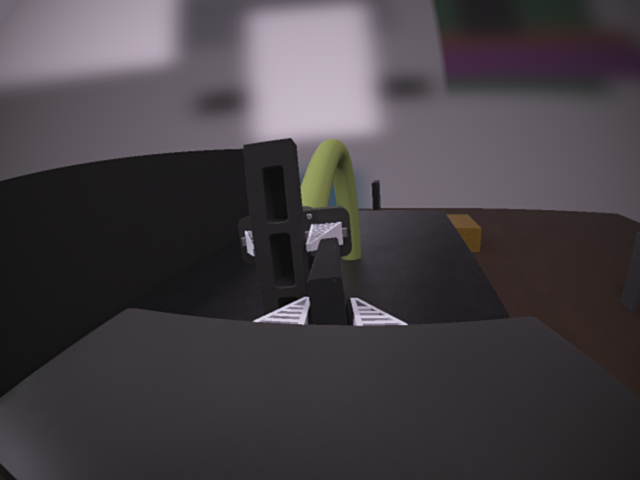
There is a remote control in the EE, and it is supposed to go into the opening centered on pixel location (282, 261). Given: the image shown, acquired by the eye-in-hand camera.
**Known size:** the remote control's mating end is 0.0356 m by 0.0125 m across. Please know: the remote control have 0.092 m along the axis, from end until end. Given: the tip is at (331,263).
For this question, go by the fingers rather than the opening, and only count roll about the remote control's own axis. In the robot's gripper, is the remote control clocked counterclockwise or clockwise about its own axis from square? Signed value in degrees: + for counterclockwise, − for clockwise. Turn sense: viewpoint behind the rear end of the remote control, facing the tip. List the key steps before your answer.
Across its tip, its midline runs from (322,265) to (341,262)
Square in the fingers, that would run from (322,263) to (341,264)
So it's rolled about 8° counterclockwise
Final answer: 8
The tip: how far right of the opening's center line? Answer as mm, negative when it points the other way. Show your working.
Tip at (331,263), opening at (282,261)
Gap along the axis ≈ 2.7 mm
Pushed straight in, it lands at (331,263)
Its miss has a component of 49.6 px right
Scale that way ≈ 1.45 px/mm
Offset = 49.6 / 1.45 = 34.2 mm
Final answer: 34.2
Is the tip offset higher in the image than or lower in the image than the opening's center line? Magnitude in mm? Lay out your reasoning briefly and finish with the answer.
Tip at (331,263), opening at (282,261)
Gap along the axis ≈ 2.7 mm
Pushed straight in, it lands at (331,263)
Its miss has a component of 1.5 px down in the image
Scale that way ≈ 1.42 px/mm
Offset = 1.5 / 1.42 = 1.1 mm
Final answer: Lower, 1.1 mm
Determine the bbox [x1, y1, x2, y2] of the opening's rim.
[268, 233, 295, 287]
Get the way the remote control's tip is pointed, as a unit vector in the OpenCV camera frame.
[0.02, -0.17, 0.98]
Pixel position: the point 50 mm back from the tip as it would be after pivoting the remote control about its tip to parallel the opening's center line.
(331,287)
